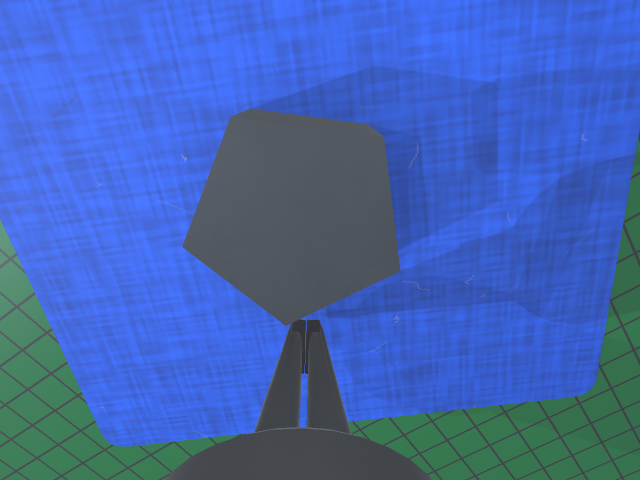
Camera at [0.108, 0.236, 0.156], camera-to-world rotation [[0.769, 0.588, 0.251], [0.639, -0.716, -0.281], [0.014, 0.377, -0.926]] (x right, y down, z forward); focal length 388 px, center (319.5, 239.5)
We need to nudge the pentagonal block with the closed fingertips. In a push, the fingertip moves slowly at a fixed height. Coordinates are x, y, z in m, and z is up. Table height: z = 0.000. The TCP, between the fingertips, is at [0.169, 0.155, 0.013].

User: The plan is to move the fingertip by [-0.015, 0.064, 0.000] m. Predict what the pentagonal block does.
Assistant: It slides, and turns counterclockwise by about 25° (seen from above).

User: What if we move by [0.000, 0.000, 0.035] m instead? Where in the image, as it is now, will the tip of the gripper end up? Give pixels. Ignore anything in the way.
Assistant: [304, 387]

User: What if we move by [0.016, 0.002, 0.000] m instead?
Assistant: [336, 345]
